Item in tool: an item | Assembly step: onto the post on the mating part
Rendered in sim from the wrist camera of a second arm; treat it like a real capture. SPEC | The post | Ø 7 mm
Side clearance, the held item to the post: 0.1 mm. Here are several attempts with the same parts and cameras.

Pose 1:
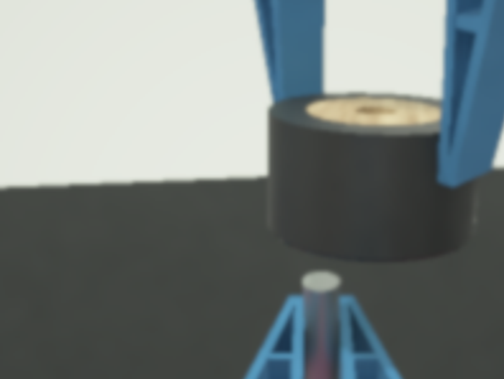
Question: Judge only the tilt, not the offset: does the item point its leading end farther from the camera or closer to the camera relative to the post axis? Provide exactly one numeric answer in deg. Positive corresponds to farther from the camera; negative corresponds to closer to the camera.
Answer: -9

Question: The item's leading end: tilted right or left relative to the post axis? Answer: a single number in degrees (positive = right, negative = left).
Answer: -2
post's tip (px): (321,281)
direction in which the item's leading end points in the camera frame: [-0.02, 0.93, 0.36]

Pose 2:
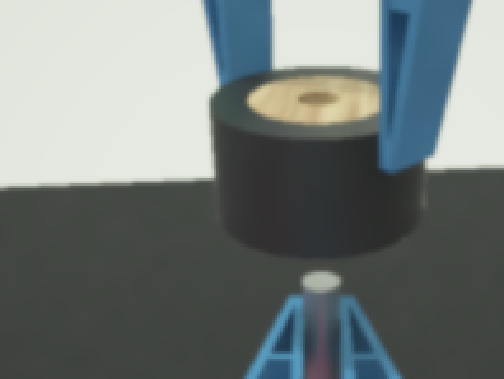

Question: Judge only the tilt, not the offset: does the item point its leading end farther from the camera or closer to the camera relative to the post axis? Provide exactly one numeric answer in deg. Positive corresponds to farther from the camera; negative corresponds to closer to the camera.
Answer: 0

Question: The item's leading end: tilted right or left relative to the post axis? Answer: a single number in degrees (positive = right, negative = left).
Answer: 0
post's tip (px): (321,281)
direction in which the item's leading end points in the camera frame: [0.01, 0.87, 0.50]

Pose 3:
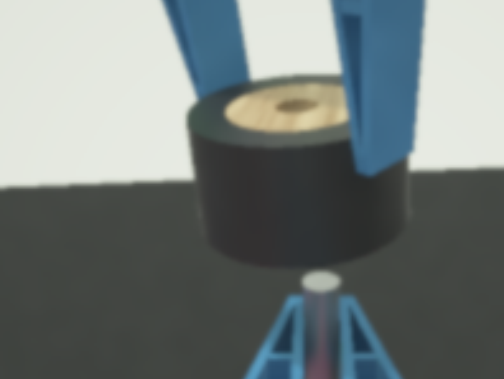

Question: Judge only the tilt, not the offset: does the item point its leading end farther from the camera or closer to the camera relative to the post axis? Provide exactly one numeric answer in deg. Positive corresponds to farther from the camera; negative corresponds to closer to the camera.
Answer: -1

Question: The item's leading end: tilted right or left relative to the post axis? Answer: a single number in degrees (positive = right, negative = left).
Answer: 3
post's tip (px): (321,281)
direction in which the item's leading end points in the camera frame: [0.07, 0.87, 0.48]

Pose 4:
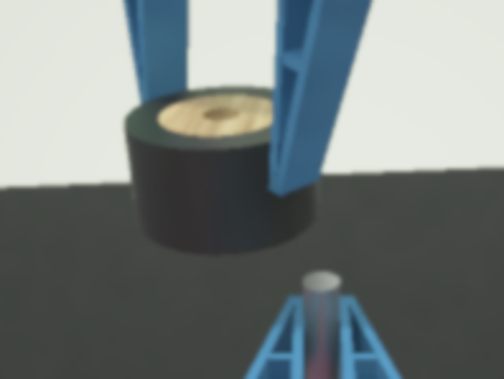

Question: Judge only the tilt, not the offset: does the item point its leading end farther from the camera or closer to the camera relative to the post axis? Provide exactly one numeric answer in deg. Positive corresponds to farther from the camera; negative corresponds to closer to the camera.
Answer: -1

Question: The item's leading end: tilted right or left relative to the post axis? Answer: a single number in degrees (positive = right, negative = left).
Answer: 1
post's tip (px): (321,281)
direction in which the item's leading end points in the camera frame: [0.03, 0.88, 0.48]

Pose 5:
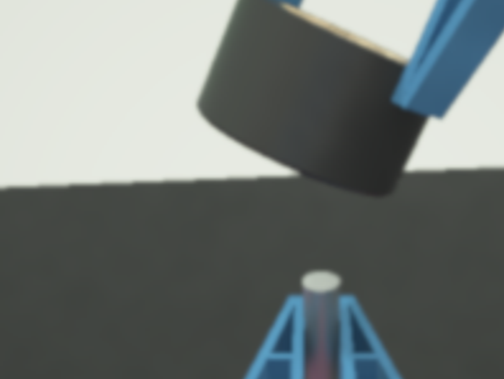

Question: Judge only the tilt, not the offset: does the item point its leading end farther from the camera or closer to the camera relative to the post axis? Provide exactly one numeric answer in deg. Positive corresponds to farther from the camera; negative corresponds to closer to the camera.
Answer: -11

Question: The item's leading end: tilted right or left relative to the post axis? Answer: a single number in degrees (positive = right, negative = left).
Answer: -25
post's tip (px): (321,281)
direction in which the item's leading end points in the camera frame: [-0.40, 0.87, 0.28]

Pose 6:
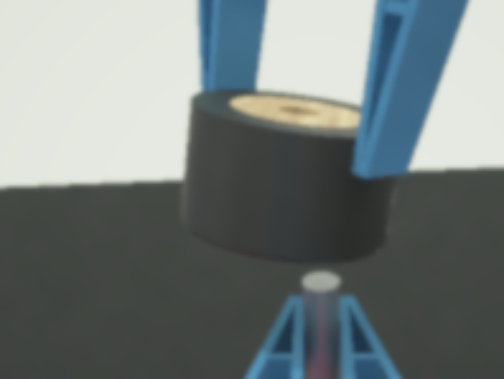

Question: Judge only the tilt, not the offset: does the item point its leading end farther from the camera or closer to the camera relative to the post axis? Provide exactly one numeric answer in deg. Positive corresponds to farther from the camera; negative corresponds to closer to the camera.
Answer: -10

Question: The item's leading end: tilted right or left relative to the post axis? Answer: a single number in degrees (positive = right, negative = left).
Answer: -9
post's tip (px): (321,281)
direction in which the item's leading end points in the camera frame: [-0.13, 0.93, 0.34]
